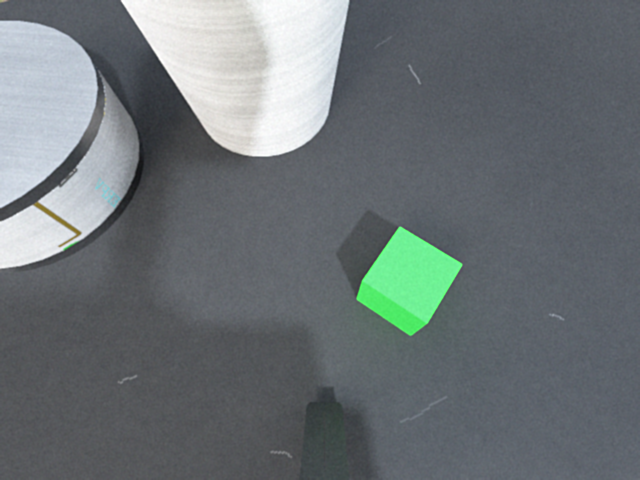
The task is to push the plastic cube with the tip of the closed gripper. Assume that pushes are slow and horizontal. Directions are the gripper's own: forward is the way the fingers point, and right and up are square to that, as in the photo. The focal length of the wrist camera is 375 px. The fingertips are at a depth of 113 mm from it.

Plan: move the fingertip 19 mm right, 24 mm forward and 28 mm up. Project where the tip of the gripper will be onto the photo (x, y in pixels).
(380, 289)

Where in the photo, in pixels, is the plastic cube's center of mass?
(405, 283)

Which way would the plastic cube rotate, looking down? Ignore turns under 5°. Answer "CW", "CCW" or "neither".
CW

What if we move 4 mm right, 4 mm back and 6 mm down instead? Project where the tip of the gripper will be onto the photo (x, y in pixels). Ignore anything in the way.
(338, 433)
